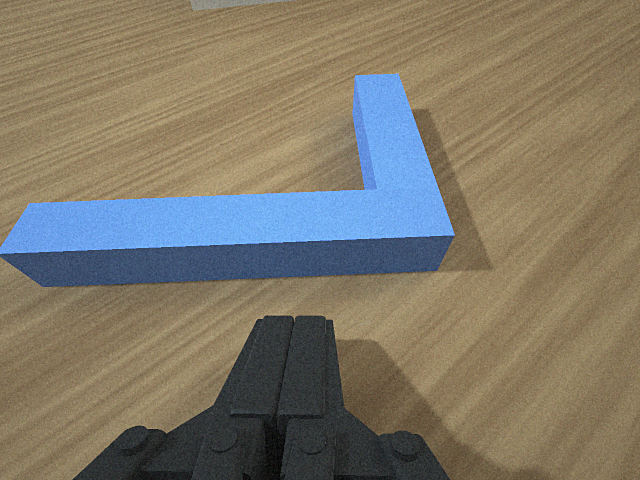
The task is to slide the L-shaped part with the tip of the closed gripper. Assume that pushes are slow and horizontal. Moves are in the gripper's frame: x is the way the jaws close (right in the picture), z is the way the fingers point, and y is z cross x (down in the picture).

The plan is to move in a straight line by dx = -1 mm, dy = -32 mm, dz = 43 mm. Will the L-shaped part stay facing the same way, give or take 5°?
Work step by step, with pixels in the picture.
The push goes from (295, 345) to (300, 210).
In the picture, it goes mostly up.
The center of mass is at (298, 198).
The push's line passes through the center of mass.
Pushing up, through the center of mass, slides it with almost no turn.
Answer: Yes

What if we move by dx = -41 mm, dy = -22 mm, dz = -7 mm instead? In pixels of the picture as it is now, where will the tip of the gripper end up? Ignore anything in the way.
(135, 287)

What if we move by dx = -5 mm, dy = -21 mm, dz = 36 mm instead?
(291, 243)

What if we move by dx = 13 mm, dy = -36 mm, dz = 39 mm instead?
(337, 203)

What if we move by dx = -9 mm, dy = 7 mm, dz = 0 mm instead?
(264, 363)

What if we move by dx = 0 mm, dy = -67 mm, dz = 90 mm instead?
(309, 120)
